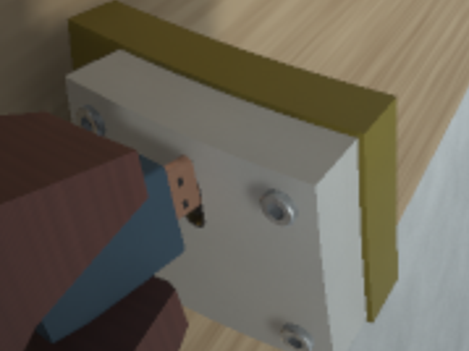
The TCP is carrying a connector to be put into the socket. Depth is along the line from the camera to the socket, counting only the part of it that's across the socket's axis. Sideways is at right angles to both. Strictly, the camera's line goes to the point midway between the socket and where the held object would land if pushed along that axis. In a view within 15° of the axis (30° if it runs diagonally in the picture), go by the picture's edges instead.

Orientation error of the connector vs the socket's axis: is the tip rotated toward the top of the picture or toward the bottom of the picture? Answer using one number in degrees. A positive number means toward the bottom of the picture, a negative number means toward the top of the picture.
5
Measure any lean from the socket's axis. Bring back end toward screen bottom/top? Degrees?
Toward screen bottom, 5°
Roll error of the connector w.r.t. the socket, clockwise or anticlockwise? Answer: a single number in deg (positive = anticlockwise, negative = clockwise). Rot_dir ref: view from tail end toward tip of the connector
5
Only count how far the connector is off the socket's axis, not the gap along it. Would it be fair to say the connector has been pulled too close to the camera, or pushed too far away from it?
pulled
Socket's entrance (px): (191, 200)
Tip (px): (191, 179)
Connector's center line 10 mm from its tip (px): (144, 210)
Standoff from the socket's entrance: 0 mm
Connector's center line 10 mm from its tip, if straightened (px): (150, 214)
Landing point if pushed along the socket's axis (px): (192, 178)
